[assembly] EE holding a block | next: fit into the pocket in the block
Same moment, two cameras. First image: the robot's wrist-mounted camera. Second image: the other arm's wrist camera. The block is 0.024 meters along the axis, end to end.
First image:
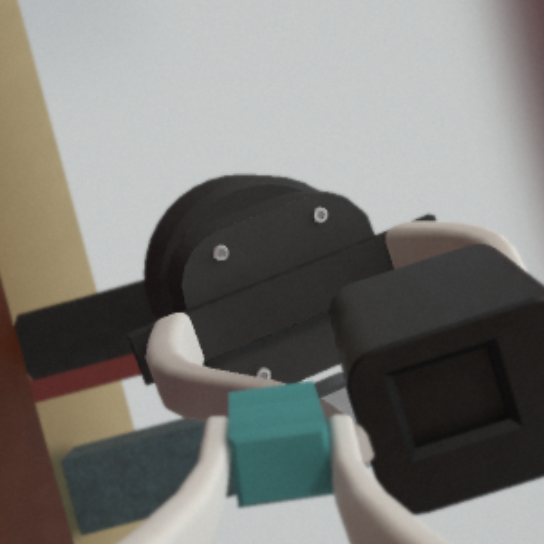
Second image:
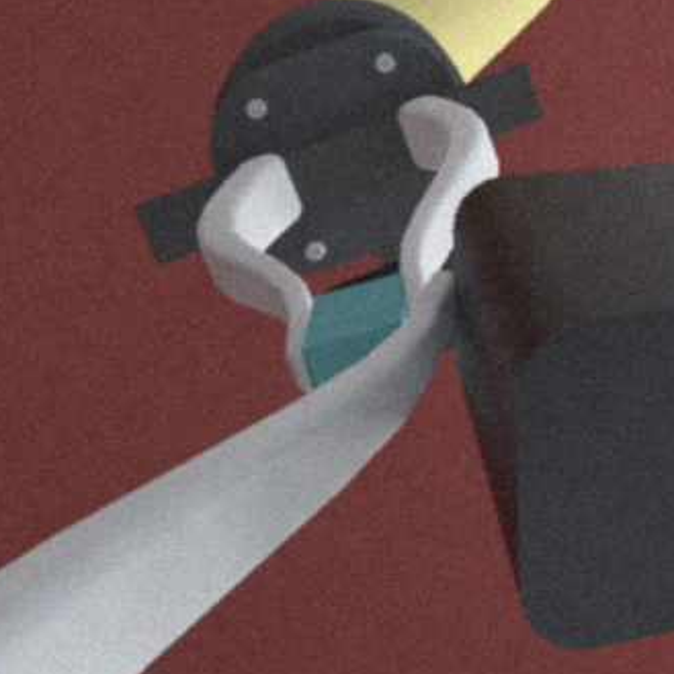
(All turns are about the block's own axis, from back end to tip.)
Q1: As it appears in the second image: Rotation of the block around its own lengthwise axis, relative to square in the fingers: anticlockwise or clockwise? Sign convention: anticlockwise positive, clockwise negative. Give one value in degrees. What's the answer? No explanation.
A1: -7
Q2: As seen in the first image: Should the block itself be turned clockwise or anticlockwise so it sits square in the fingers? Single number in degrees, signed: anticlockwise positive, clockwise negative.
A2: -7
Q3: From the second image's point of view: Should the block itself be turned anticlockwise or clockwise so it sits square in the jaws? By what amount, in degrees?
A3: 7 degrees anticlockwise
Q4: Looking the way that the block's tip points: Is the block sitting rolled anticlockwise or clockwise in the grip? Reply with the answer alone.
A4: Anticlockwise
